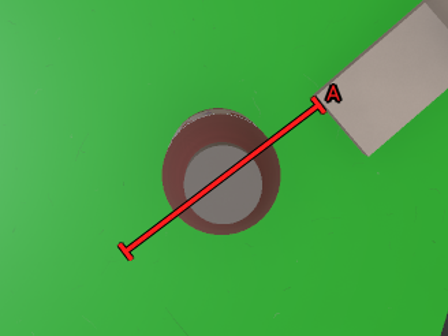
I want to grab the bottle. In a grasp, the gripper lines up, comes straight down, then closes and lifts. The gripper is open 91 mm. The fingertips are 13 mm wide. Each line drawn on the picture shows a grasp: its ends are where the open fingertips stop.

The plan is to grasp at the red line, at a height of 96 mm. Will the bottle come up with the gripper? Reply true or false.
true
